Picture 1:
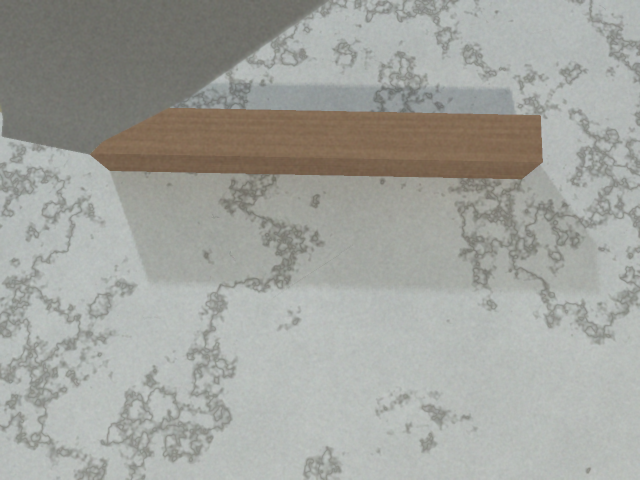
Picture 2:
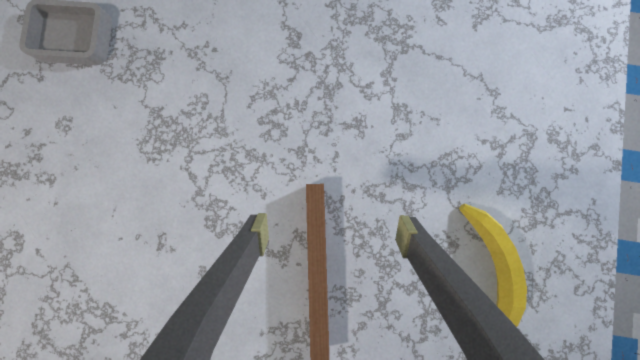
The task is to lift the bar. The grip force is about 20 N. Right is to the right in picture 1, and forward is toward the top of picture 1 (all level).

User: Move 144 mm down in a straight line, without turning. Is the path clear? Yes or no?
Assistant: No
